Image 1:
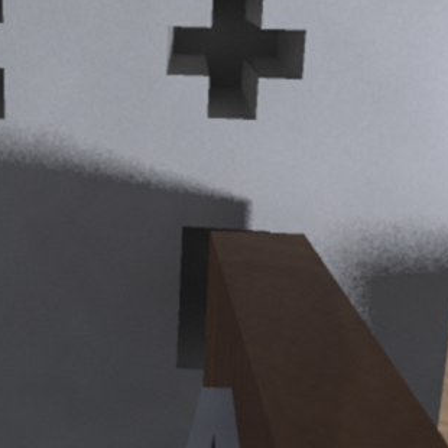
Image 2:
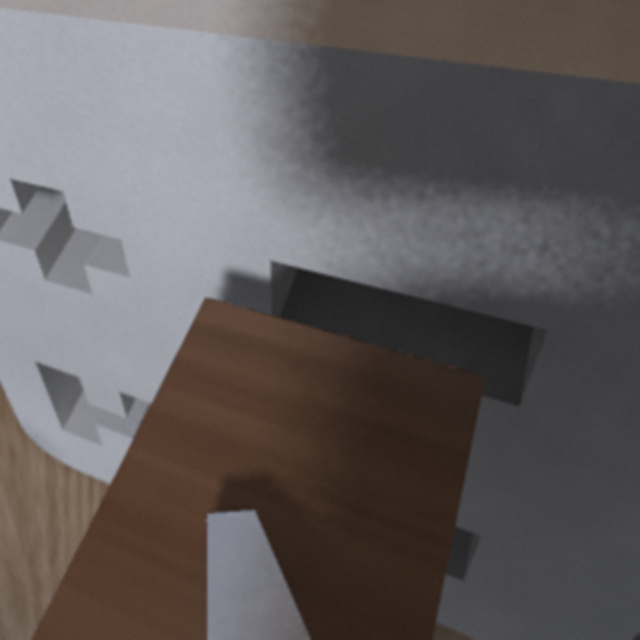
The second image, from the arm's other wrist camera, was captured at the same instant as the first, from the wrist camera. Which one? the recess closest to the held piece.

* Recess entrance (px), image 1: x=221, y=301
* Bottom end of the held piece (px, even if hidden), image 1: x=251, y=309
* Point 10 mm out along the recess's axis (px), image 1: x=224, y=331
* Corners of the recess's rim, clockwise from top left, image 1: x=181, y=225, x=269, y=231, x=260, y=374, x=176, y=368
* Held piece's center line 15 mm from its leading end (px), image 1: x=270, y=364
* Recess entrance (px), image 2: x=392, y=332
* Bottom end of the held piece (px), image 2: x=332, y=371
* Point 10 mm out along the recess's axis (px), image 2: x=372, y=404
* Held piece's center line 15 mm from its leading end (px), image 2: x=291, y=488
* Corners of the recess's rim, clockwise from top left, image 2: x=270, y=260, x=547, y=329, x=519, y=406, x=272, y=334
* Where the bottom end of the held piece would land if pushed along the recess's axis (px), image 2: x=355, y=301
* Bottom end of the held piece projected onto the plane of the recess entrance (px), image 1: x=246, y=281

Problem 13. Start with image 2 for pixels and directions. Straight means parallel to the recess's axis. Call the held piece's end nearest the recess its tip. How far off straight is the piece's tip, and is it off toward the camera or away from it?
5°, away from the camera

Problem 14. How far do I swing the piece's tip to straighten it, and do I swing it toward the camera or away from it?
5°, toward the camera

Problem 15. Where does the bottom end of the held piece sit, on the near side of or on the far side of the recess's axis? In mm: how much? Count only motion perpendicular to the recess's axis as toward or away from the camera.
4 mm to the near side

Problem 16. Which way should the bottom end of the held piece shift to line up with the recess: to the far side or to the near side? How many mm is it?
4 mm to the far side

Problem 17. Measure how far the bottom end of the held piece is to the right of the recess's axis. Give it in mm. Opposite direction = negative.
-5

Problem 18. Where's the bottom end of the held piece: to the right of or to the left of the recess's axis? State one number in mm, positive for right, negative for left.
-5

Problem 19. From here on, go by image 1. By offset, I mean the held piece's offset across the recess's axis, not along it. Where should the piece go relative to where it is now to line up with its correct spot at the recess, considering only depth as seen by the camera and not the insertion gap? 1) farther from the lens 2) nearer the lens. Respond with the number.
1

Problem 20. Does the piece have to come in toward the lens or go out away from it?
out
